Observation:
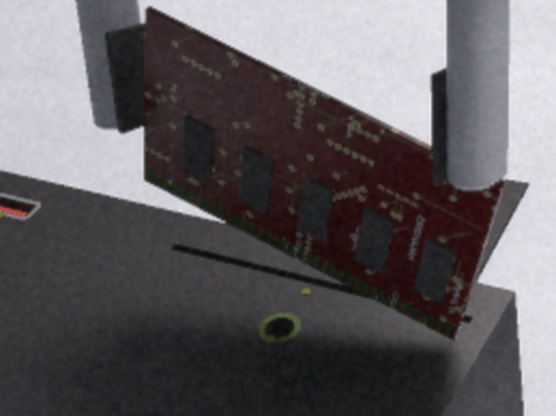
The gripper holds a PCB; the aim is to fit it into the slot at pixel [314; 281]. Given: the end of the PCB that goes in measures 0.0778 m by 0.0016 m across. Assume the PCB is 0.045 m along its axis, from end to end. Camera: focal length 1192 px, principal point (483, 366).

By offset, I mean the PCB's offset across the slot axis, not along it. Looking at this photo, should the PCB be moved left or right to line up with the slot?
It should be moved right.
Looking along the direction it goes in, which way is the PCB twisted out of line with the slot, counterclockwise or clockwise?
It's twisted 1.8° clockwise out of line.
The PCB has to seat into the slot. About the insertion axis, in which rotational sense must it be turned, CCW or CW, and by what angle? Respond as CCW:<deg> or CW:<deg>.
CCW:1.8
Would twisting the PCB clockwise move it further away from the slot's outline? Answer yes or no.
Yes
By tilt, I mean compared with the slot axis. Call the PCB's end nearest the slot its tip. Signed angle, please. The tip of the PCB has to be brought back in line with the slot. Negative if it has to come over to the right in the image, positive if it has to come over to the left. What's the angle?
-14.9°
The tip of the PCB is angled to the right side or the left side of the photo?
It is angled to the left side.
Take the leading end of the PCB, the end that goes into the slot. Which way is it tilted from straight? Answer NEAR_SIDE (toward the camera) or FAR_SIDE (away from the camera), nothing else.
FAR_SIDE
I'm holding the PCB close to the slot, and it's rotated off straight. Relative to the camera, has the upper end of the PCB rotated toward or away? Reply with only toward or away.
toward
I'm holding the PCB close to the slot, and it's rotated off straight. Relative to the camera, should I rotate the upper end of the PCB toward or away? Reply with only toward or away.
away
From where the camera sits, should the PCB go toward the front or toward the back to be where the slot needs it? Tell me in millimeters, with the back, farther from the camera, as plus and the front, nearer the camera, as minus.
+6.5 mm
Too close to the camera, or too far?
Too close.
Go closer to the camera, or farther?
Farther.
